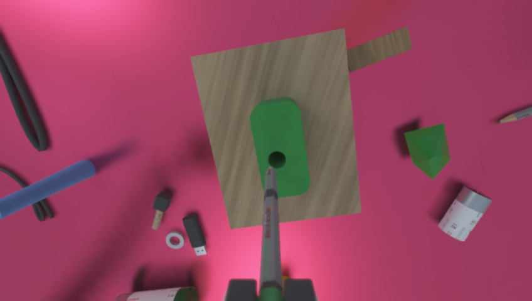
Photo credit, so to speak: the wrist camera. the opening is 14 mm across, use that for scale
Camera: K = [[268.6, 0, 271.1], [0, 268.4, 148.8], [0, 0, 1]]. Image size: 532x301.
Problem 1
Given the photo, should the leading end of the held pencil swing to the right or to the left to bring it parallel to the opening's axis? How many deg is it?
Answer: right, 2.5 degrees
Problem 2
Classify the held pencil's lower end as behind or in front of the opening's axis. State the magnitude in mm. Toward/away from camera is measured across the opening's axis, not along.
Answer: behind, 5.3 mm
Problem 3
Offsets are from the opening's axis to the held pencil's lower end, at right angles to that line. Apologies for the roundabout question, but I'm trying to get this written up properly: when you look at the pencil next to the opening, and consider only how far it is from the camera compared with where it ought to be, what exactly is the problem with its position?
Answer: It's too far from the camera
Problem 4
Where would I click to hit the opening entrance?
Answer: (277,159)
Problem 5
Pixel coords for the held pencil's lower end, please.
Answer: (270,165)
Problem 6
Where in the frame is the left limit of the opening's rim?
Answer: (268,158)
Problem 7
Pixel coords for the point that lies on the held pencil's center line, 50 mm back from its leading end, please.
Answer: (270,192)
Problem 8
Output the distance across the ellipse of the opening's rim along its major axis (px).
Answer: 18 px
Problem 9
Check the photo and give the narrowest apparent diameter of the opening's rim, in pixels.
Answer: 17 px
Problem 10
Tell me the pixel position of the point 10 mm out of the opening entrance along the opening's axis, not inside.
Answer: (276,164)
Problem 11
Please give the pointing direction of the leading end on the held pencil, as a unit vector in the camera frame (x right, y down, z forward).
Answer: [0.00, -0.26, 0.96]
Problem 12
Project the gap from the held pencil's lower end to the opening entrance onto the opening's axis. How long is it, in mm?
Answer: Unclear from this far: roughly 0 to 12 mm. A closer look would settle it.
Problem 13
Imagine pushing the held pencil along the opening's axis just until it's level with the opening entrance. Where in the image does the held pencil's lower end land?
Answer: (270,165)
